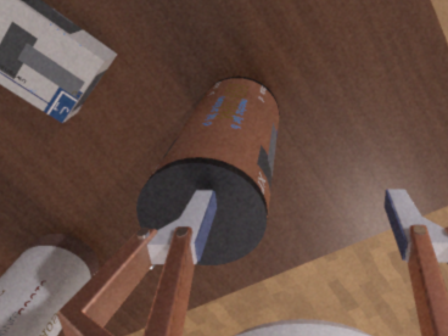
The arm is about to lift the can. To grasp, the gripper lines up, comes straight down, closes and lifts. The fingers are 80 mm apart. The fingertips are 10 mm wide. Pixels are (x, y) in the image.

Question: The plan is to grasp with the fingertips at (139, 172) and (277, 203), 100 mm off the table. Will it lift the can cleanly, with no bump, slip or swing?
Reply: Yes
